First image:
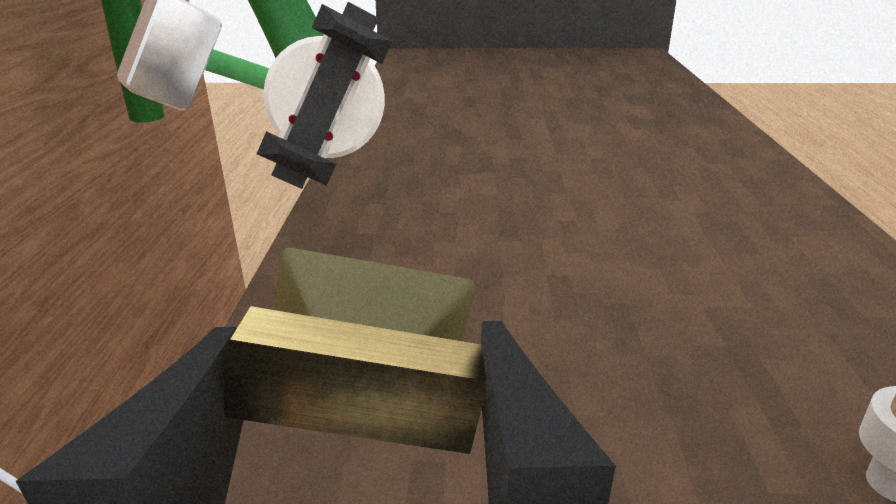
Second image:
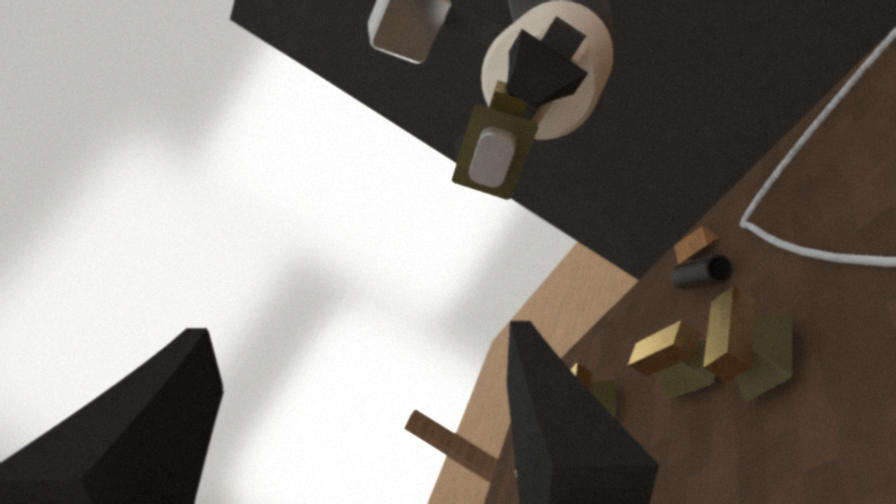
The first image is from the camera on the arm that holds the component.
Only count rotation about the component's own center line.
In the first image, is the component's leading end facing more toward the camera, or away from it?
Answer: away
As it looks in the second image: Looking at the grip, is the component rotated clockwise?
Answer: no
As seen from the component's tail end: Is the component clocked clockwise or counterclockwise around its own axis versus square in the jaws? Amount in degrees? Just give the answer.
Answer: clockwise, 12°
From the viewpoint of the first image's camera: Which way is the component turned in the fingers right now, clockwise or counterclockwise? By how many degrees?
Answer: clockwise, 12°
